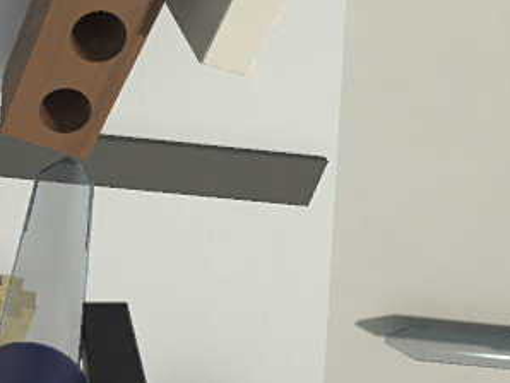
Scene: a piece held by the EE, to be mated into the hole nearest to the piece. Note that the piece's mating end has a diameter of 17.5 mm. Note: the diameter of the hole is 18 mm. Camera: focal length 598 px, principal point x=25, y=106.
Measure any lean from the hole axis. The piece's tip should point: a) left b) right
a
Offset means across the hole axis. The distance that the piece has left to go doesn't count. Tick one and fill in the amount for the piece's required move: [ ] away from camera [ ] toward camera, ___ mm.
Toward camera, 5 mm
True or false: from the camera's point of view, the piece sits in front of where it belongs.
False
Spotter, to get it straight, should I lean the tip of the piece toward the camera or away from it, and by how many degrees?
Toward the camera, 6.4°
